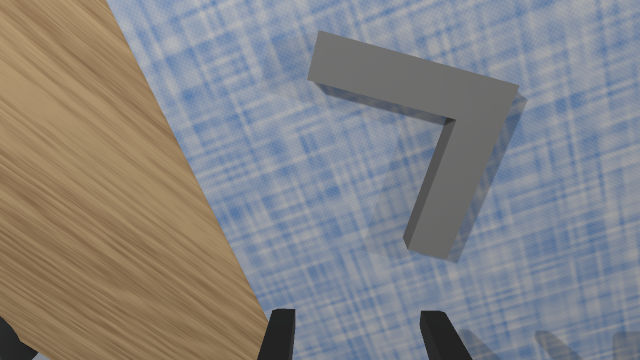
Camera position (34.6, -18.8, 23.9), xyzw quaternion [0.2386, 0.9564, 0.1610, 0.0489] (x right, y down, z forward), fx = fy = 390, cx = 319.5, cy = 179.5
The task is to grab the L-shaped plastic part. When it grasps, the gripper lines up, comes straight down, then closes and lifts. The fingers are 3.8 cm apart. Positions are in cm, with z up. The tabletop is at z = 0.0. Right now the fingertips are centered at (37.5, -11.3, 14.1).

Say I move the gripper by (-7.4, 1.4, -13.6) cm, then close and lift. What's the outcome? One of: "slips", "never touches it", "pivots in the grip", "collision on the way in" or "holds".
holds
